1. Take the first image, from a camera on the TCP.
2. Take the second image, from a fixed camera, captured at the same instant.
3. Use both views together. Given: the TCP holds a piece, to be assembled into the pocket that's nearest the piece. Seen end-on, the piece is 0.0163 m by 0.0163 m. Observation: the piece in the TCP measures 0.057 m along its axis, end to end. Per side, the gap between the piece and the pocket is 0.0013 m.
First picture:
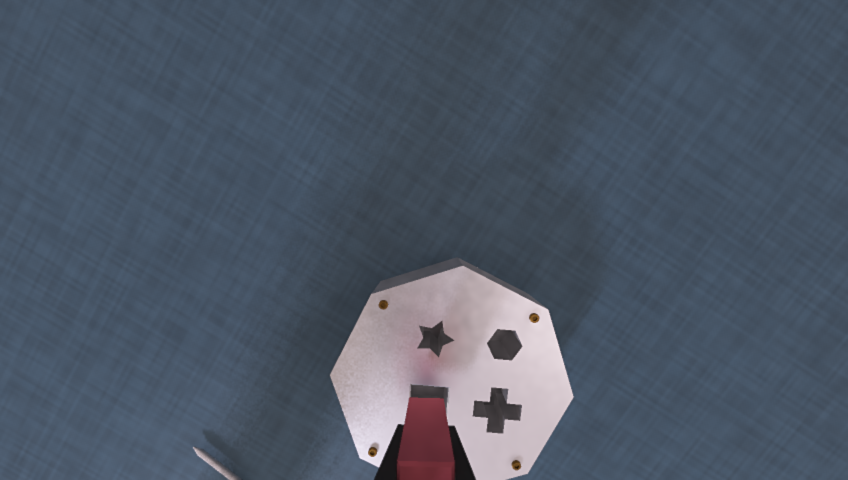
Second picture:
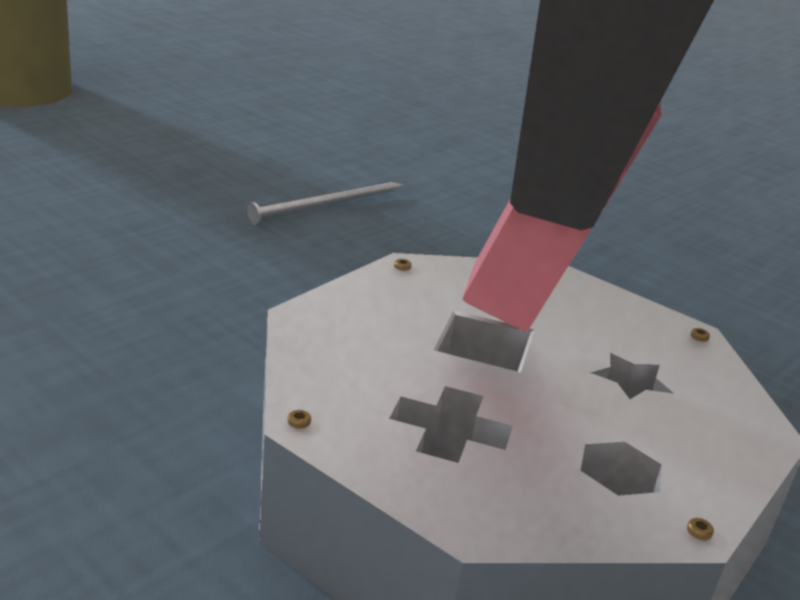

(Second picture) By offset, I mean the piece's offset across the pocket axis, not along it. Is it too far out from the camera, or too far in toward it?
Too far out from the camera, 1.0 mm.
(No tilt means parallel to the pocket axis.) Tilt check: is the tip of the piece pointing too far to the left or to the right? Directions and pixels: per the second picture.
left
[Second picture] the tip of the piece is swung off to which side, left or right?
left
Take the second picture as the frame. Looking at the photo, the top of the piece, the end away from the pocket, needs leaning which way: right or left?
left
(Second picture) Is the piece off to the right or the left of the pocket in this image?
The right
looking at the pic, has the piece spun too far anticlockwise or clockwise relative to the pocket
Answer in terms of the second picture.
anticlockwise
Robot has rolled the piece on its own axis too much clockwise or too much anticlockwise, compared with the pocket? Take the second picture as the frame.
anticlockwise
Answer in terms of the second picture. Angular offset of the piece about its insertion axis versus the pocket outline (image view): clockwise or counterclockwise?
counterclockwise
